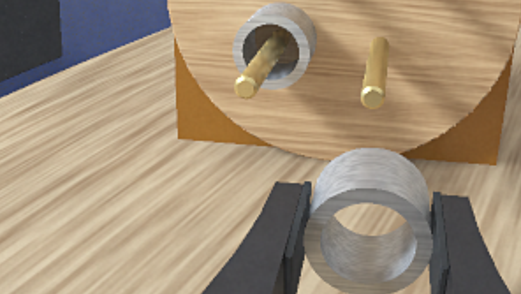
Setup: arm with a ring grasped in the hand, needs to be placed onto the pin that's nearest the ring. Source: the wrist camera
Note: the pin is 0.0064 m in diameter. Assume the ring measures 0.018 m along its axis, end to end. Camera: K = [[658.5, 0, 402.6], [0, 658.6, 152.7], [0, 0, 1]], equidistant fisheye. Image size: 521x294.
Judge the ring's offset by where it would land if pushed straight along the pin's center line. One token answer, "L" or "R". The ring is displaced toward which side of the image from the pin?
R

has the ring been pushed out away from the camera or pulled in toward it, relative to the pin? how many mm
pushed out away from the camera, 9.7 mm

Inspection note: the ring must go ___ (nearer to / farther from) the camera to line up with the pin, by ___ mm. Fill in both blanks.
Nearer to, 9.7 mm
